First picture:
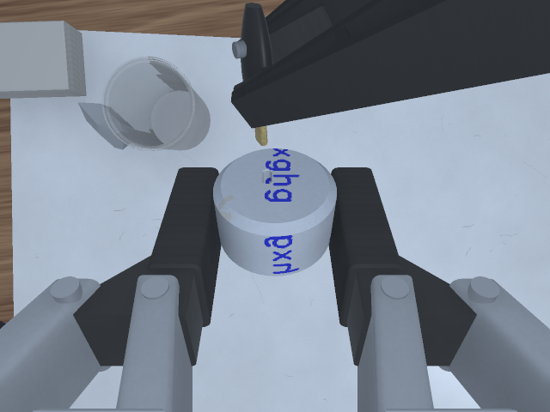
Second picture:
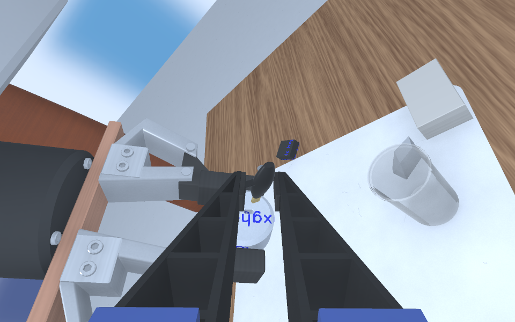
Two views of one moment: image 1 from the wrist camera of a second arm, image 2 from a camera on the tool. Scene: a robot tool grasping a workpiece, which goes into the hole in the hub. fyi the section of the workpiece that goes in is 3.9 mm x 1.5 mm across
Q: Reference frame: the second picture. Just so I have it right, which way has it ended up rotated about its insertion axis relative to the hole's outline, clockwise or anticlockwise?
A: Anticlockwise

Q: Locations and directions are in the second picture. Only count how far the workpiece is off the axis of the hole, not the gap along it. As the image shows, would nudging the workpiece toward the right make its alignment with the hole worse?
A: Yes

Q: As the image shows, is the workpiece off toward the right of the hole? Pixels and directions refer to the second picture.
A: Yes

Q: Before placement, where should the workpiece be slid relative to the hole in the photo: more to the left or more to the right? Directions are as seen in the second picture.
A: It should be slid more to the left.

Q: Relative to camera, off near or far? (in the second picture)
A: Far

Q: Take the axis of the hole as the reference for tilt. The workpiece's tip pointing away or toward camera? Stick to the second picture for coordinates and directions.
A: toward

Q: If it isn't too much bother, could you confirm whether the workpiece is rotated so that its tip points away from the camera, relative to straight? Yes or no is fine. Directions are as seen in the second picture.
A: No

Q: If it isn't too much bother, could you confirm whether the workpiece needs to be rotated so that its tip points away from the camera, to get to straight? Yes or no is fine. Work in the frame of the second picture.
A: Yes

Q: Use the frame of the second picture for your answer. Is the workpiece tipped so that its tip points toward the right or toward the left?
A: Its tip points toward the left.

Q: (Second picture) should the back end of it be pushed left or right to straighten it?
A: left

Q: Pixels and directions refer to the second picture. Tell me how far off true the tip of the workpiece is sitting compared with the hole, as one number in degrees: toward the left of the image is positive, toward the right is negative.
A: 7.2°

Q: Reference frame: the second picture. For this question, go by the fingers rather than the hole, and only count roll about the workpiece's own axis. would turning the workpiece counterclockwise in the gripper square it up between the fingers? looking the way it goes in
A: no
